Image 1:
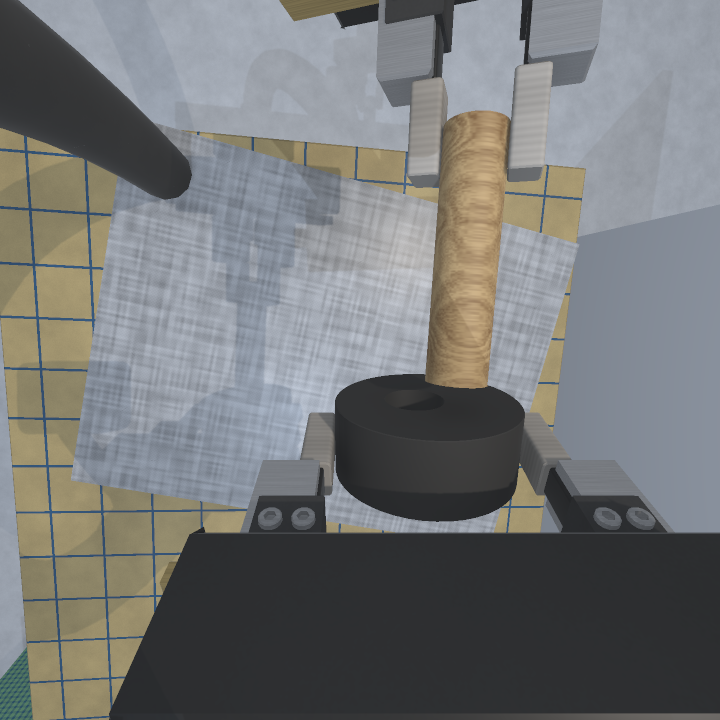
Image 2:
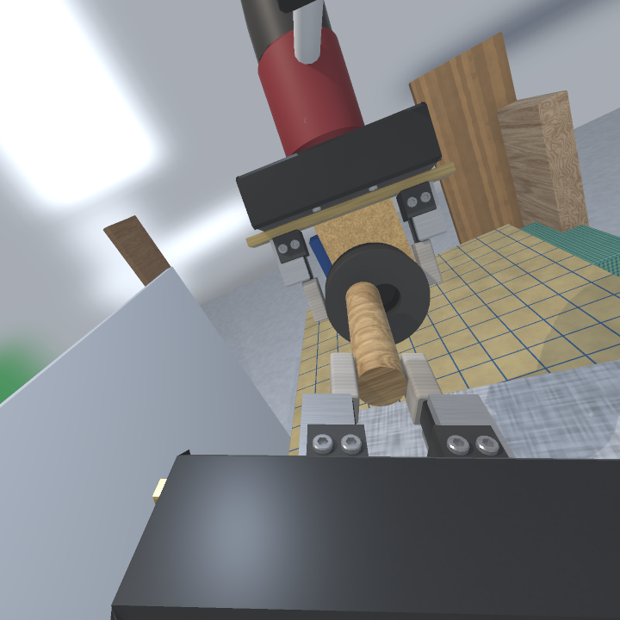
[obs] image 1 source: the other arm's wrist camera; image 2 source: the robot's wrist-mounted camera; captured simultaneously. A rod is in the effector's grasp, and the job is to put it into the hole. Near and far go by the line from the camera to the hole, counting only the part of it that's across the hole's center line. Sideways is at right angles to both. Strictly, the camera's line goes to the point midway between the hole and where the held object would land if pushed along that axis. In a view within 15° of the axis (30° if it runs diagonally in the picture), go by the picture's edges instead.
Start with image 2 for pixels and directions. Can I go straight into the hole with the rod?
No. Tilt the rod's rear end 3 deg right and 8 deg towards the camera, pivoting on its tip. Move the rod 11 mm right and 10 mm away from the camera. Then push it straight in.
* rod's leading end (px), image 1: (455, 382)
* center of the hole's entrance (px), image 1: (414, 399)
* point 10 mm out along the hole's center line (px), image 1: (415, 371)
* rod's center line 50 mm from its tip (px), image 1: (468, 222)
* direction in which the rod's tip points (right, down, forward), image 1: [-0.05, 0.99, 0.11]
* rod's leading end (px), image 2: (362, 297)
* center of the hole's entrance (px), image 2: (384, 300)
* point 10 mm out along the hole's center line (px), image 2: (386, 305)
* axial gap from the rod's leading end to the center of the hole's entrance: 9 mm
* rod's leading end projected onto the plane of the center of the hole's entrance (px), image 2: (361, 292)
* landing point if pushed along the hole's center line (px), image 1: (453, 409)
